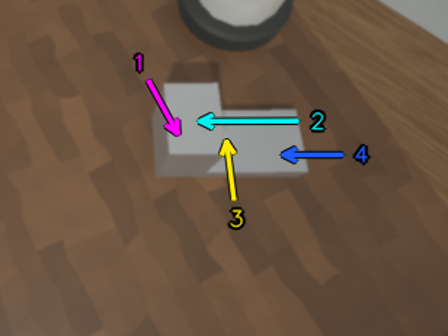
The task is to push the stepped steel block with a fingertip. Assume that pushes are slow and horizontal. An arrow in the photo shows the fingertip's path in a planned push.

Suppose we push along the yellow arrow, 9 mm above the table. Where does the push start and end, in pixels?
From (233, 199) to (226, 141)

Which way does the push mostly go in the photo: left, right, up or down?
up

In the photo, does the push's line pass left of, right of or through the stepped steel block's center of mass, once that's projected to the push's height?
Right of it

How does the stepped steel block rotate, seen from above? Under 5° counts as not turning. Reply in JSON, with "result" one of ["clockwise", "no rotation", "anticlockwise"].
{"result": "anticlockwise"}
